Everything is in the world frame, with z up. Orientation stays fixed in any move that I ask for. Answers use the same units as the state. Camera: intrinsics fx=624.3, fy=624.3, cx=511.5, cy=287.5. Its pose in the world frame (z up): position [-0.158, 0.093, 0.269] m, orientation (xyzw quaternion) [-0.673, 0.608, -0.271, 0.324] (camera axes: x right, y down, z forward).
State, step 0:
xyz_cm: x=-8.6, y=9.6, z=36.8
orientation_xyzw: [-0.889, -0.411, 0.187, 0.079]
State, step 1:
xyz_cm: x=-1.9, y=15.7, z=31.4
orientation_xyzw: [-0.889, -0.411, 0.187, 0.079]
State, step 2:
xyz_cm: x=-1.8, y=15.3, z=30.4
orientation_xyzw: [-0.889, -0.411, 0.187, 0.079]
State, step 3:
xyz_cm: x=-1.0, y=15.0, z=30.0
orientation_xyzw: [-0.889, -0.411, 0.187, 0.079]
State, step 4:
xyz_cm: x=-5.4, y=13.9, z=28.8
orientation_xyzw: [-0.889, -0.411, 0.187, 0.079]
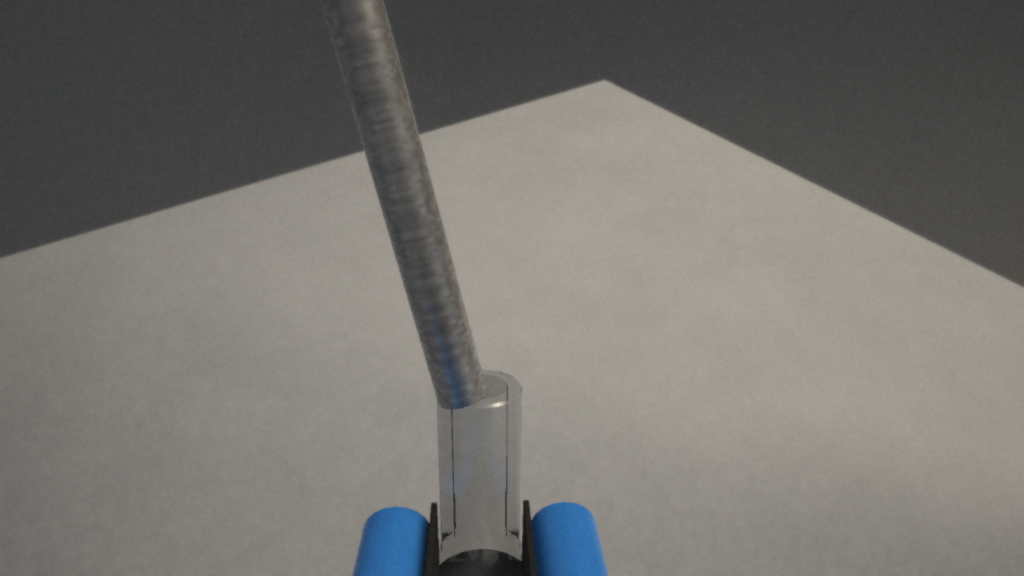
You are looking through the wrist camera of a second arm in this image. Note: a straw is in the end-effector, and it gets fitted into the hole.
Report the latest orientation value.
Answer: [-0.889, -0.411, 0.187, 0.079]

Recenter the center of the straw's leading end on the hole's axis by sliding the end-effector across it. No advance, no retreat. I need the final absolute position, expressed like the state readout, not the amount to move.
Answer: x=-4.8, y=13.7, z=28.5

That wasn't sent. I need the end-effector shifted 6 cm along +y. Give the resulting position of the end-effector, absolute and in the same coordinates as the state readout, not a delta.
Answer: x=-5.4, y=19.9, z=28.8

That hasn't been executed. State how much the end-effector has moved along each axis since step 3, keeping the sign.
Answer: x=-4.4, y=-1.1, z=-1.2
